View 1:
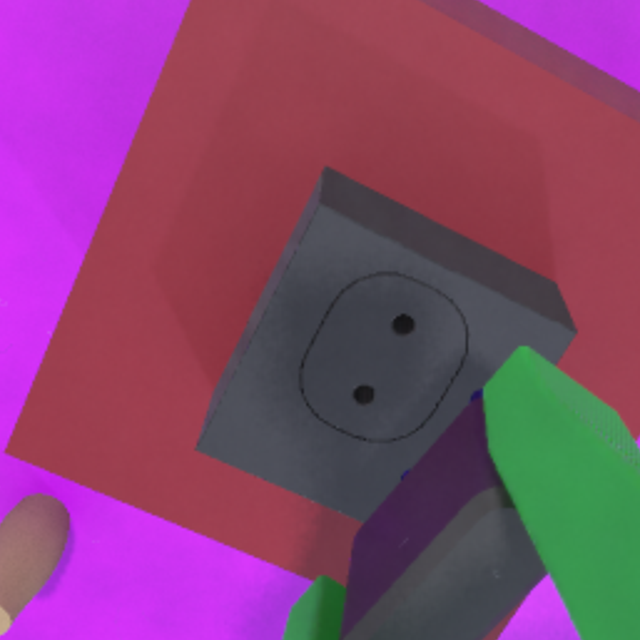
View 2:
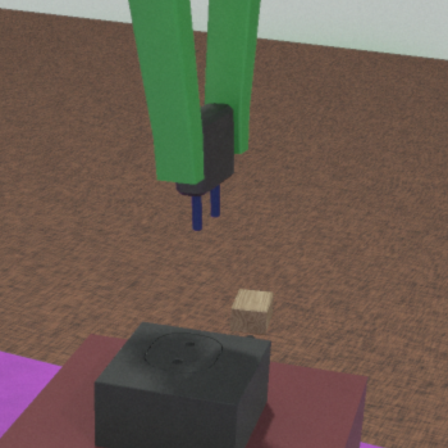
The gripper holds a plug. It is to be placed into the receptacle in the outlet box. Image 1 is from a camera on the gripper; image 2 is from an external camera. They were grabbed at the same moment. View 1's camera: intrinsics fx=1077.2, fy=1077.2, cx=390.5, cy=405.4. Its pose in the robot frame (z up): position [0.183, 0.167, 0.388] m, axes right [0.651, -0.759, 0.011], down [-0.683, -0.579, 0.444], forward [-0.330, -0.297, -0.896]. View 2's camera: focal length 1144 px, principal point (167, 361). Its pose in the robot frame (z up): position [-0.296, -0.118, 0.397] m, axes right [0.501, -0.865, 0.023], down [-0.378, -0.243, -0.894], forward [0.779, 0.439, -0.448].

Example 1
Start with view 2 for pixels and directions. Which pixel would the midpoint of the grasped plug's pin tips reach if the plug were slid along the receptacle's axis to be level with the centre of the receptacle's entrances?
(201, 340)
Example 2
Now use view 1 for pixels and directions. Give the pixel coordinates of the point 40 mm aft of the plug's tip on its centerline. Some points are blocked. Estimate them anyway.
(448, 572)
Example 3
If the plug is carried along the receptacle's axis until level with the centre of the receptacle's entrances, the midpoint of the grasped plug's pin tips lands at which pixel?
(432, 315)
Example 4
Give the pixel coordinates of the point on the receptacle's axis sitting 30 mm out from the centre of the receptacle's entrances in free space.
(384, 423)
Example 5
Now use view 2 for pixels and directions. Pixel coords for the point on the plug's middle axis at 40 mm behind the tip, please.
(204, 132)
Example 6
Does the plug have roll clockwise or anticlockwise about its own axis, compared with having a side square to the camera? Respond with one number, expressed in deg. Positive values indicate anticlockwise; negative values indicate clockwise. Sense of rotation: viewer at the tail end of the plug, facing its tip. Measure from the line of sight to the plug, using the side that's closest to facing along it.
-25
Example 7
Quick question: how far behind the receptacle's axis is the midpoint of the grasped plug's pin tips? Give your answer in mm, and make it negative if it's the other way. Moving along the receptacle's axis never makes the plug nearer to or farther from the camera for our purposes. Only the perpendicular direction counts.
12.7
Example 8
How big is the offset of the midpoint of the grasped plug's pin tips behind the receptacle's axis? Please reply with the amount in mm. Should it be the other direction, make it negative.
12.7
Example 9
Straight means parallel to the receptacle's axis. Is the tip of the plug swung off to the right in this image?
Yes.
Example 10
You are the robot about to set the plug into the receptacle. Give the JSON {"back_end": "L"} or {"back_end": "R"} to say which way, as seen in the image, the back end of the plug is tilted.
{"back_end": "L"}
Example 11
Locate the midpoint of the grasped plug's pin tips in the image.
(206, 223)
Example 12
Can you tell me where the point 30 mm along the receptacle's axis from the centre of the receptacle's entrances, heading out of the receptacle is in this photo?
(185, 290)
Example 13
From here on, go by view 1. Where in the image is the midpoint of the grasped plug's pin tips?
(447, 439)
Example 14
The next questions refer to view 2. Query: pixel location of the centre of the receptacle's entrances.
(183, 352)
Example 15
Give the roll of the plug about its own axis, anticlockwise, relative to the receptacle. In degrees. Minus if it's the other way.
-9
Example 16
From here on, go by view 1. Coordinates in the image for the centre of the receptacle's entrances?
(383, 360)
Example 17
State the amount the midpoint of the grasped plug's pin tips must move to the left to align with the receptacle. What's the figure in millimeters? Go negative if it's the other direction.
11.3
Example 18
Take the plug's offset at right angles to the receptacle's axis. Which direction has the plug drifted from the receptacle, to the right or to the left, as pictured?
It has drifted to the right.
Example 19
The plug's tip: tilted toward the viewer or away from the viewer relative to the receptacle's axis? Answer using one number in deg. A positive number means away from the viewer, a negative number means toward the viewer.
2
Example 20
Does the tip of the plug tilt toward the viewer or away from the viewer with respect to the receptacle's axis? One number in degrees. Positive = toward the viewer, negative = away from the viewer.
-2
